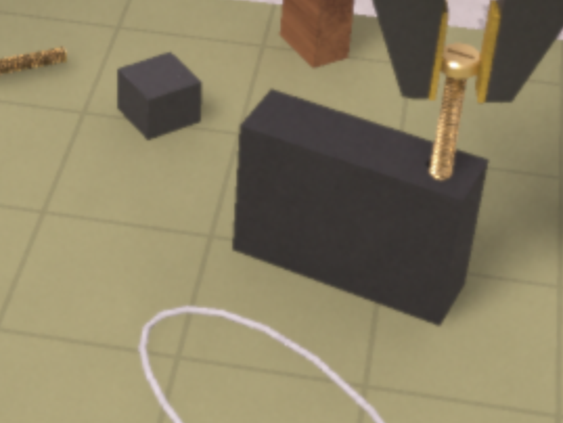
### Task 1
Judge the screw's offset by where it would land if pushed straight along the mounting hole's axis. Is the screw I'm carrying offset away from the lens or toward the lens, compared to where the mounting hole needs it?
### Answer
It's offset toward the lens.
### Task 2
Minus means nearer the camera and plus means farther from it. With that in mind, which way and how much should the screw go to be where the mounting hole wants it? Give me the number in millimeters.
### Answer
+3.8 mm
